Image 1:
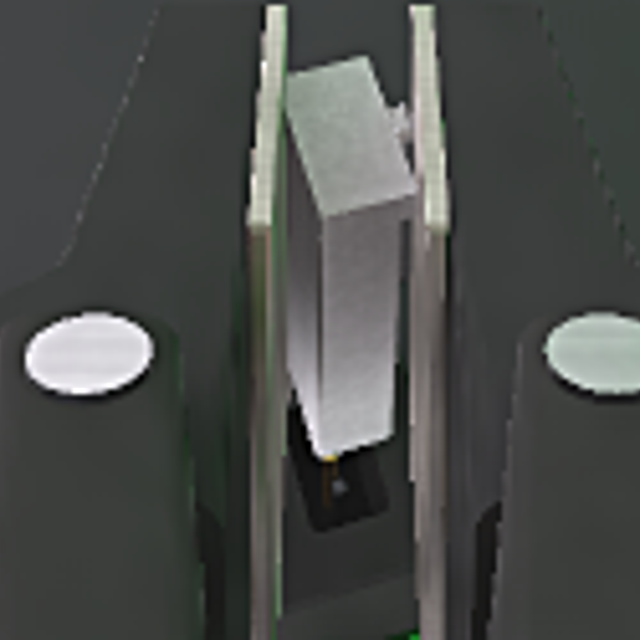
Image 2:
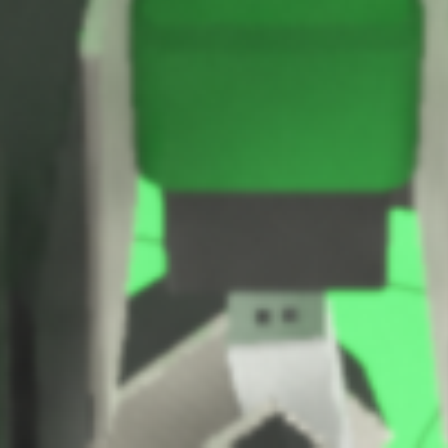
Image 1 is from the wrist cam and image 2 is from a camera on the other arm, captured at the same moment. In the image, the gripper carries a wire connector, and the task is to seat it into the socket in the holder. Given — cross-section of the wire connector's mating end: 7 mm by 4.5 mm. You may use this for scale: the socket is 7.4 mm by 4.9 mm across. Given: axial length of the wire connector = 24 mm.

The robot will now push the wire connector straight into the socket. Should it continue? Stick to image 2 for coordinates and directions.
No. Tilt the wire connector's tail end 7° to the left and 3° nearer to the camera, pivoting on its tip. Then guide it straight in.

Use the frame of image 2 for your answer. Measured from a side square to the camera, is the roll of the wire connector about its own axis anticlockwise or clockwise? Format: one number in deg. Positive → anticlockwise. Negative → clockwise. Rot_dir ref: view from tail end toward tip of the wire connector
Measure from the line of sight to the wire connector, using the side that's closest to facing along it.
+10

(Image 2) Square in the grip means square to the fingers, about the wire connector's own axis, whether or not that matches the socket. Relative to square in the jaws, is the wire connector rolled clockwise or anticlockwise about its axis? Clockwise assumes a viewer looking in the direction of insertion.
anticlockwise

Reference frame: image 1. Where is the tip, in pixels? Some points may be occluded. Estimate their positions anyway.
[337, 393]

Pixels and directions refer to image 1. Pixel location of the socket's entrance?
[334, 460]

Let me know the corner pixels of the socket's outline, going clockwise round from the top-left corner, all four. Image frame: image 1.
[279, 413], [355, 389], [392, 510], [313, 536]

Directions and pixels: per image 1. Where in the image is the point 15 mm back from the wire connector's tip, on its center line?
[341, 240]

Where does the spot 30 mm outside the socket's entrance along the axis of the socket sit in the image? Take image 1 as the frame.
[339, 230]

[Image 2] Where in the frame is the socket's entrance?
[276, 217]

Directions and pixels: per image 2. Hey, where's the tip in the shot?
[276, 315]

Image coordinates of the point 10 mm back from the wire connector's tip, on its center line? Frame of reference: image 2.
[293, 401]

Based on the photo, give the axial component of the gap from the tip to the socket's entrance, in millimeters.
9.9

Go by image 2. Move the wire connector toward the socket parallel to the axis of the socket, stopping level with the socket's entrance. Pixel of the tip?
[276, 217]

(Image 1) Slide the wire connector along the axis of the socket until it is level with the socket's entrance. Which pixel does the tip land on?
[335, 460]
